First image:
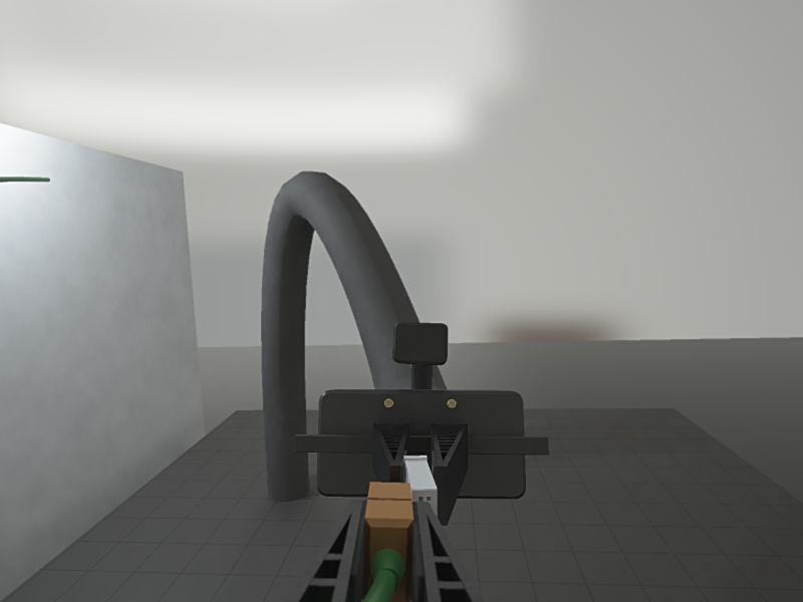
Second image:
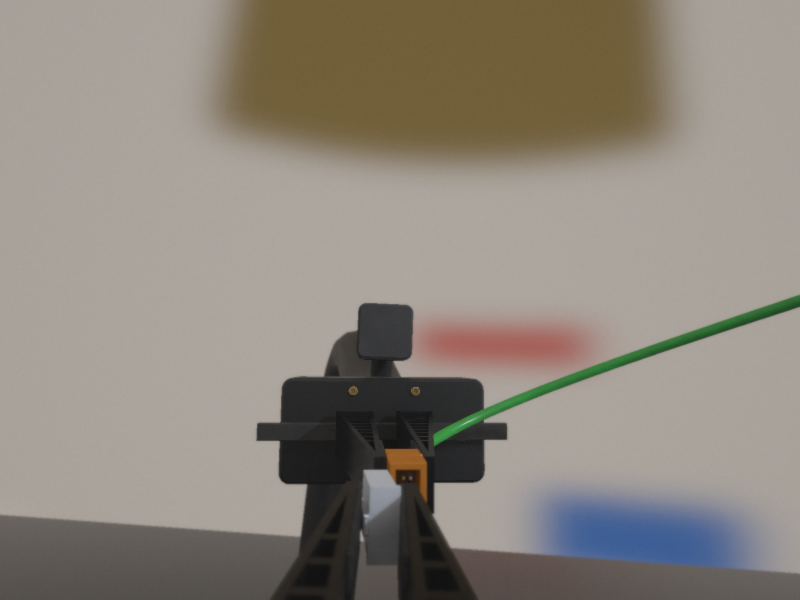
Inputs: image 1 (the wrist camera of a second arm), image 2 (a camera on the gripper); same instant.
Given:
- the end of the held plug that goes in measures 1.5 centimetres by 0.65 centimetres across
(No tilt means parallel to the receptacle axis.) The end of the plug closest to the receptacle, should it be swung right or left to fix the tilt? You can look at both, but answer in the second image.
It should be swung right.
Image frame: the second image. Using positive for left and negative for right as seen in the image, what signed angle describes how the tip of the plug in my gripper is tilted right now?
3°
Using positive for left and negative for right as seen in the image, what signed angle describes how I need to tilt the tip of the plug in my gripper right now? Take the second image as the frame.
-3°
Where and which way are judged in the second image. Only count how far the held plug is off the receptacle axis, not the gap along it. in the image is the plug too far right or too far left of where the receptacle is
too far left
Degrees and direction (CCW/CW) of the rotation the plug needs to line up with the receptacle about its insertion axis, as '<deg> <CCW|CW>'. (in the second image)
2 CCW
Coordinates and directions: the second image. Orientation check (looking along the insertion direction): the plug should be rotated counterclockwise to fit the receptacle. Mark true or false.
True
